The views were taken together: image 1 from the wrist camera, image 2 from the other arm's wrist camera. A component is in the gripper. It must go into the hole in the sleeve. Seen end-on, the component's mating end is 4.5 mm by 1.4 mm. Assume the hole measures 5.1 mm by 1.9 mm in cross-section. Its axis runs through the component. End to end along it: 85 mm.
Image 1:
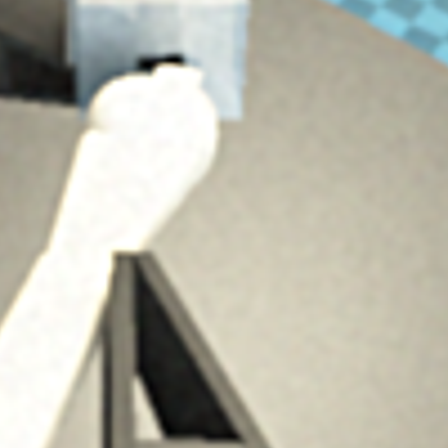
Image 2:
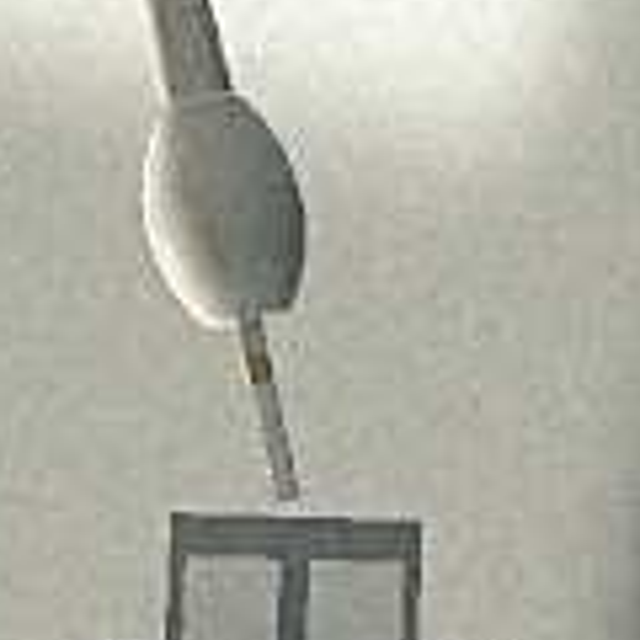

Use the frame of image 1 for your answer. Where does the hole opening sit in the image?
[161, 63]

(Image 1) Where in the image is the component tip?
[180, 74]

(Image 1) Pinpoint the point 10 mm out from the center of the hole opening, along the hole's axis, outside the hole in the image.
[164, 114]

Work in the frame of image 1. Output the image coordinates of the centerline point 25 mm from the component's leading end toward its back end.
[140, 155]

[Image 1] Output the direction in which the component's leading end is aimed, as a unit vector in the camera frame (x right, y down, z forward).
[0.25, -0.40, 0.88]

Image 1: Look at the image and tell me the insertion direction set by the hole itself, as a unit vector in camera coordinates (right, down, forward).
[0.04, -0.63, 0.78]

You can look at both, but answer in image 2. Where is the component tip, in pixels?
[289, 499]

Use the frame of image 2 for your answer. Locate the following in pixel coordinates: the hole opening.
[295, 539]

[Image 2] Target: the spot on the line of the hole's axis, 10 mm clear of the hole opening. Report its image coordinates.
[300, 392]

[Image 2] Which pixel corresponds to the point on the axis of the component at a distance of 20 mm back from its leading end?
[223, 206]

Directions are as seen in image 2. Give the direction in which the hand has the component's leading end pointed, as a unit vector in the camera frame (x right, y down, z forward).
[0.22, 0.97, 0.11]

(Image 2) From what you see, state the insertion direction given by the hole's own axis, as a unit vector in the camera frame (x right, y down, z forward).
[-0.04, 0.99, -0.10]

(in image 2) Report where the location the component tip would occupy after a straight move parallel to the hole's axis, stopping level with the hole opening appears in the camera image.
[287, 543]

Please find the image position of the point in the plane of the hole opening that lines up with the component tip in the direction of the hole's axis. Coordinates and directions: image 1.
[178, 59]

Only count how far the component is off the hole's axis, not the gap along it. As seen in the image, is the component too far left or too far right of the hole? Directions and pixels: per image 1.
Too far right

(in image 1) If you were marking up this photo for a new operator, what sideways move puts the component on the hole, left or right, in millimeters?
Left, 2 mm

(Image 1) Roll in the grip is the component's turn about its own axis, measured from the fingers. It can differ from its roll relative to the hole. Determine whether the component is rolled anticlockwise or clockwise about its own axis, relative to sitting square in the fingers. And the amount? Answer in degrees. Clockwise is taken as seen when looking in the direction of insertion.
2° clockwise

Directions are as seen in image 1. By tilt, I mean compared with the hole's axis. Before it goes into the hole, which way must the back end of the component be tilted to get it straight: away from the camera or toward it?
The back end must be tilted 16° away from the camera.

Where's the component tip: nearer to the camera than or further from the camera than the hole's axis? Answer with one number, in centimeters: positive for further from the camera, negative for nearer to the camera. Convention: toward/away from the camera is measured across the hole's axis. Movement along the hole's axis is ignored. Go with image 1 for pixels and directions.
0.0

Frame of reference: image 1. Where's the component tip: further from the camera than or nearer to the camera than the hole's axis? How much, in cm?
0.0 cm

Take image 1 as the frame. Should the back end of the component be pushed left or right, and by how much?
Right, 11°

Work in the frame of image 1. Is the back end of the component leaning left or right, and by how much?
Left, 11°

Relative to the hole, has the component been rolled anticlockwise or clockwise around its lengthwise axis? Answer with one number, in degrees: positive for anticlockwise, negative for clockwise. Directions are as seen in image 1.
-4

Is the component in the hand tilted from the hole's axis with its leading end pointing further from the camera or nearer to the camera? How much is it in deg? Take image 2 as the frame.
12° further

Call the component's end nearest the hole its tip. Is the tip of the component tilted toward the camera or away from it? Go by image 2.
away

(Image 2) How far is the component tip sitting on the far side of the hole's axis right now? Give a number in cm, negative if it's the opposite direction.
0.2

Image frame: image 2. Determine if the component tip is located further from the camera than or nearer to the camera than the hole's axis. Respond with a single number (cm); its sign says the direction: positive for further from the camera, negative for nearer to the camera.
0.2
